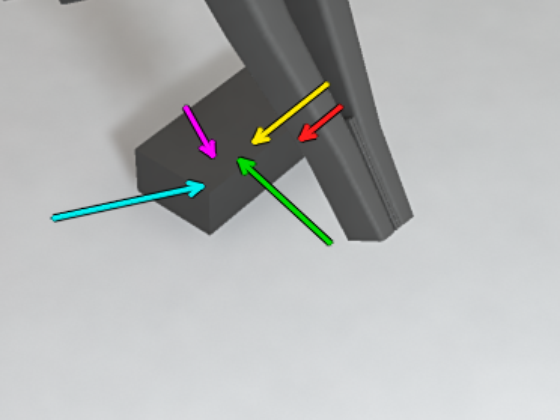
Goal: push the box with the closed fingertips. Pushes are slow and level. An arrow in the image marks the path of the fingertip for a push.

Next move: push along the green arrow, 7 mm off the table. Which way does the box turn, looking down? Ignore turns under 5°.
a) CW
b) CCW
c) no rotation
c
